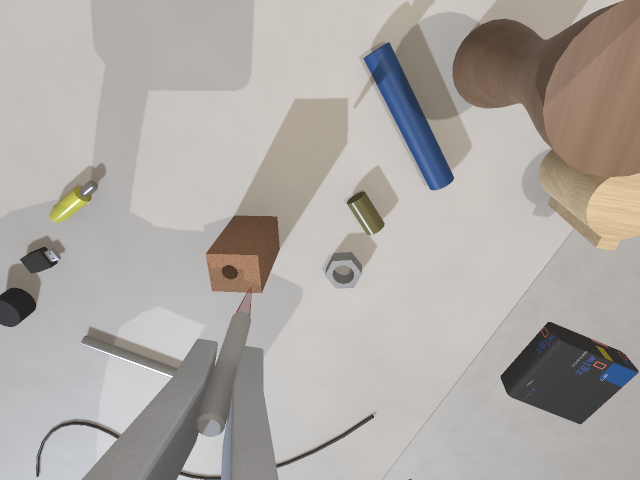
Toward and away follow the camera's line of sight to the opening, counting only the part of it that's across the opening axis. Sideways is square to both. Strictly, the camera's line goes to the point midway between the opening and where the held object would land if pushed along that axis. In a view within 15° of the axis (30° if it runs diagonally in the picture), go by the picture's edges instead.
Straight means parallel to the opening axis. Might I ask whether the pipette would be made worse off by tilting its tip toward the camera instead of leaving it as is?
No

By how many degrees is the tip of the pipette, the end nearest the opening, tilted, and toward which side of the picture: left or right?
3° to the left

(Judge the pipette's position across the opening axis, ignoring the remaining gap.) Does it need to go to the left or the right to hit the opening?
left

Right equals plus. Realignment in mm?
-12.7 mm
